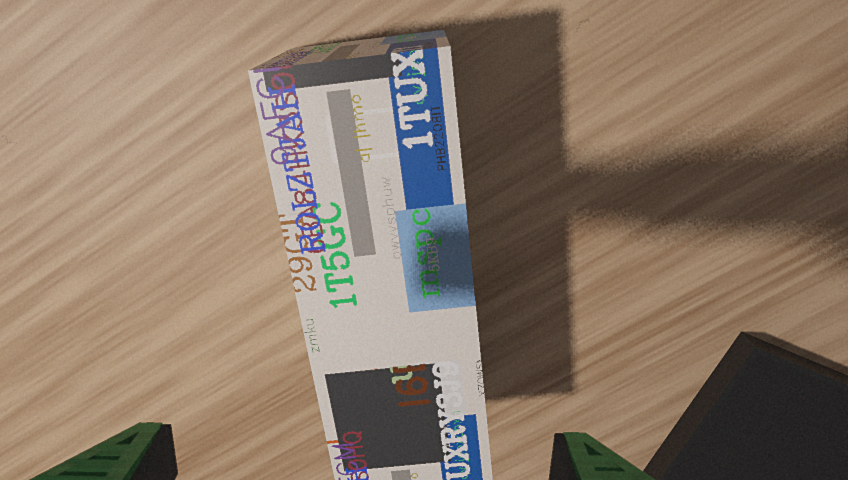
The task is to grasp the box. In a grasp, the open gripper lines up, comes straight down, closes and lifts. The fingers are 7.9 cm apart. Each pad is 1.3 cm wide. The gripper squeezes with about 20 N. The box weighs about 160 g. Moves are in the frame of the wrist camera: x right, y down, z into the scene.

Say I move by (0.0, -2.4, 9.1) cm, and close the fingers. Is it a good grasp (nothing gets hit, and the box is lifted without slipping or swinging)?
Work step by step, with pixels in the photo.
Open fingertips: (276, 295) and (500, 300)
Their height above the table: 5.7 cm
Way in: clear.
The fingers overlap it by 0.9 cm from their tips.
Width at the pads: 6.1 cm
Once gripped, the pads press on it about 10° from head-on.
Weight: about 160 g
Center of mass: (391, 265), 0.3 cm horizontally from the middle of where it's gripped
The pads can hold that.
Answer: Yes.

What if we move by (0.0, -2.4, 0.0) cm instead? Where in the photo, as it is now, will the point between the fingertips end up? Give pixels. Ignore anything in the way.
(363, 337)

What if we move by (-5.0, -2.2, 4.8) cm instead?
(204, 320)

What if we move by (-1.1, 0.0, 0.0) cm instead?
(311, 452)

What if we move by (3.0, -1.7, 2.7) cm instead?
(493, 351)

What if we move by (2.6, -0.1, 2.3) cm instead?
(479, 416)

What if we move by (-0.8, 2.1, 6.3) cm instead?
(357, 454)
